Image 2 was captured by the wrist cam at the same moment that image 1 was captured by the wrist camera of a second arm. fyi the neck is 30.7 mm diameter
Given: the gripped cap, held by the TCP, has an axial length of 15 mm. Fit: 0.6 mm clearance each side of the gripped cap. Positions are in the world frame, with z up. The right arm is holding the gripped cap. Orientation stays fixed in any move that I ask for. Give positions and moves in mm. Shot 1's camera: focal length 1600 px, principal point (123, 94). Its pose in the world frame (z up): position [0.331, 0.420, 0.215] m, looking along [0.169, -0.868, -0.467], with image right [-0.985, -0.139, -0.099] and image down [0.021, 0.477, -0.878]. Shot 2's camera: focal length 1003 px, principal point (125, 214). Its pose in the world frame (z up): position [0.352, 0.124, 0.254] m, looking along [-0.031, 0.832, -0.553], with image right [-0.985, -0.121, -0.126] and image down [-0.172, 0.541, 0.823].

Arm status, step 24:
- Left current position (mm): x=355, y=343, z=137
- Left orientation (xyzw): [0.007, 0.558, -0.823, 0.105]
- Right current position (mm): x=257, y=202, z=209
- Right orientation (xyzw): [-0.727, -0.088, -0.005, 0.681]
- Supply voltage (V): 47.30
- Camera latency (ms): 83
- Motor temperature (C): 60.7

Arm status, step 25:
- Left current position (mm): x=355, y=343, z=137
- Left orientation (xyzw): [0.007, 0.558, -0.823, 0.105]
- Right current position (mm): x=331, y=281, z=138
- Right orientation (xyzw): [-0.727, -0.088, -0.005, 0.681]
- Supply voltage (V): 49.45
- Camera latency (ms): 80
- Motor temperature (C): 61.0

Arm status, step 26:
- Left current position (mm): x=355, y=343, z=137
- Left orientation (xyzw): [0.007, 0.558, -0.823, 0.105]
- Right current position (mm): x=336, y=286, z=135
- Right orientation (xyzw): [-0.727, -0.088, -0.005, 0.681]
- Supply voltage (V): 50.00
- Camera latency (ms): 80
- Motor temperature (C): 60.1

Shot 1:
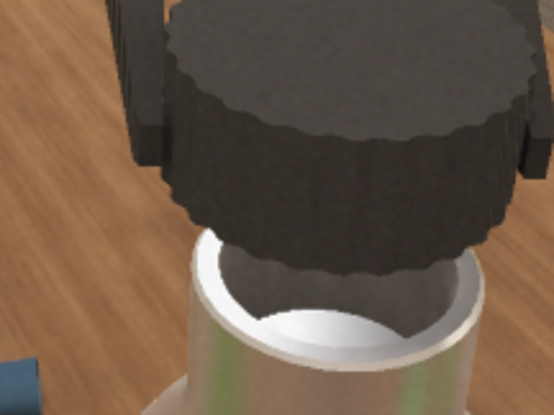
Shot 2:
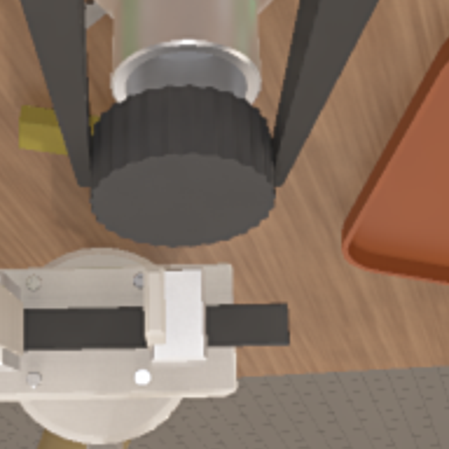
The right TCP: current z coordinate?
135
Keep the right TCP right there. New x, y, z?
x=336, y=286, z=135
